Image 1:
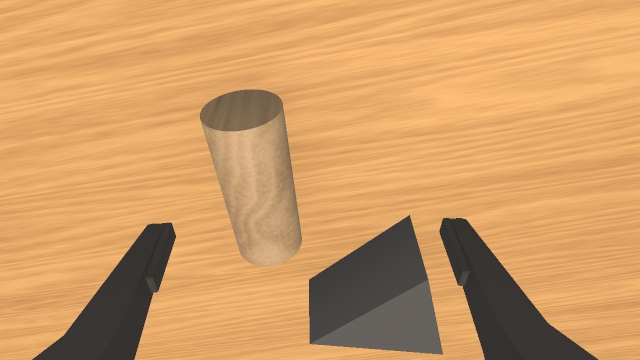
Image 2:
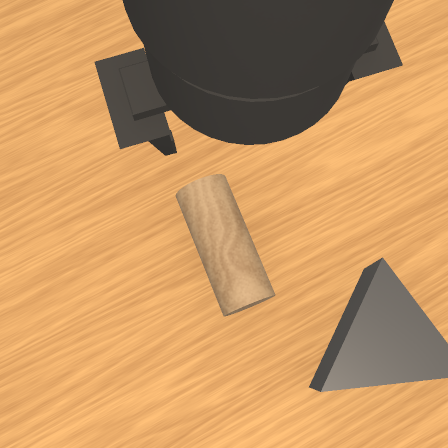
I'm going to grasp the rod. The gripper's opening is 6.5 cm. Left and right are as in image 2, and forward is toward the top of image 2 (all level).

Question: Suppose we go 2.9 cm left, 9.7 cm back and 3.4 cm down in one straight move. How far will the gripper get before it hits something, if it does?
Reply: All the way
